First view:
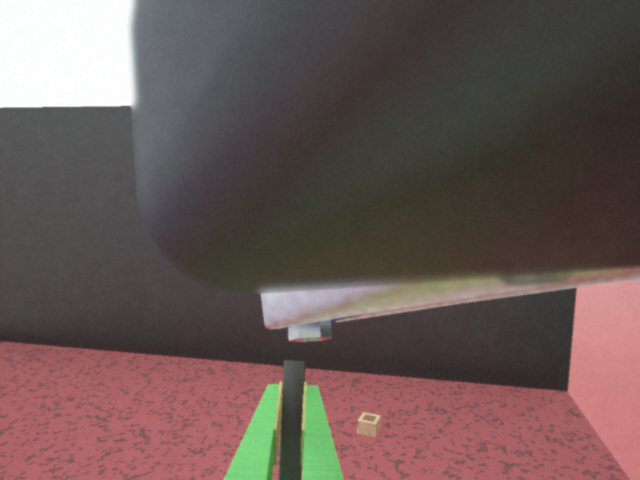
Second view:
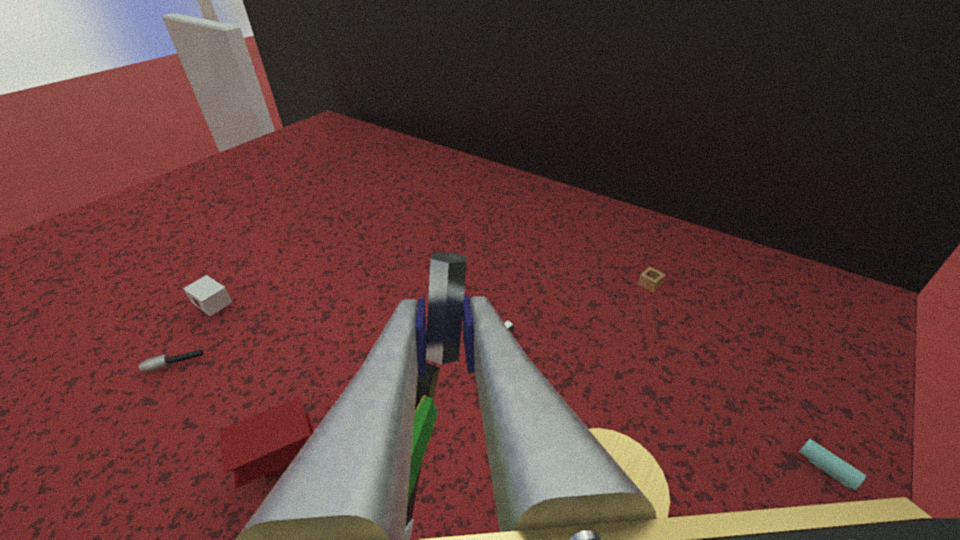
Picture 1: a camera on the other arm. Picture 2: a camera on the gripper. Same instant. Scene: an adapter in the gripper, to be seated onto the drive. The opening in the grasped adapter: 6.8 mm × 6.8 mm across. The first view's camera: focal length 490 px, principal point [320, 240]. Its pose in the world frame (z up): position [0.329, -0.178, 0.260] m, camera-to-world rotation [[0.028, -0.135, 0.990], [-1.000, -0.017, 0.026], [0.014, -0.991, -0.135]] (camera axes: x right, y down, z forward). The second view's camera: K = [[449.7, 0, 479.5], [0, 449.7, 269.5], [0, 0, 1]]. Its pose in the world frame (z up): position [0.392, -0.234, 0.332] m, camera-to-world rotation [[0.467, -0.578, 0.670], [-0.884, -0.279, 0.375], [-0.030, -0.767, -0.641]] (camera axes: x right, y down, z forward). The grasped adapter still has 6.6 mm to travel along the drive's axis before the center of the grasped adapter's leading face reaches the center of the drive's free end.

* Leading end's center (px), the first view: [310, 340]
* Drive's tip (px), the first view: [294, 361]
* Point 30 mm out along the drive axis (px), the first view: [298, 267]
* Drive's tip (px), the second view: [428, 368]
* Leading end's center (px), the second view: [442, 356]
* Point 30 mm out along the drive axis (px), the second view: [442, 289]
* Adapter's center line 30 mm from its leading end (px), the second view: [447, 274]
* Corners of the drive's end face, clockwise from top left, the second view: [416, 368], [425, 362], [440, 368], [432, 374]
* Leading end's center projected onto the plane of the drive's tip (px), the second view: [439, 372]
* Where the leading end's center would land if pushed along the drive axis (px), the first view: [309, 362]

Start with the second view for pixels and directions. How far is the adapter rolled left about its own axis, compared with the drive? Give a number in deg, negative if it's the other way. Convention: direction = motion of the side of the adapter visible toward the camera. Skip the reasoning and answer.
33

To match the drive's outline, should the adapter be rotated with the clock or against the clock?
against

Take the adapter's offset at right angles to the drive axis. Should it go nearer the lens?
No

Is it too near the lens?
Yes

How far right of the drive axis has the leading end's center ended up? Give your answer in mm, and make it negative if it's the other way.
3.9

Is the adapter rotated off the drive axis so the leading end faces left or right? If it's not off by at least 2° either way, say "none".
Right

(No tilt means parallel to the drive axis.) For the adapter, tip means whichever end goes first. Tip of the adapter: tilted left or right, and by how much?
Right by 6°

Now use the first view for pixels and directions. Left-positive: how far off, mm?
-4.5 mm
